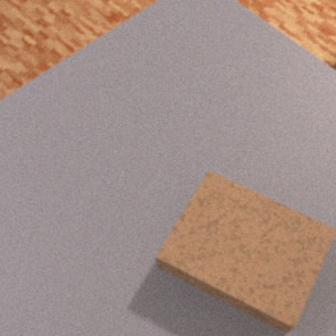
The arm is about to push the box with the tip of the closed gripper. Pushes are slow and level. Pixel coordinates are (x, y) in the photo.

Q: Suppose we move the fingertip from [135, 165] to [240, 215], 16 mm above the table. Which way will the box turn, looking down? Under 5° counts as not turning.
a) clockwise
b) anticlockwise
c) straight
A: a
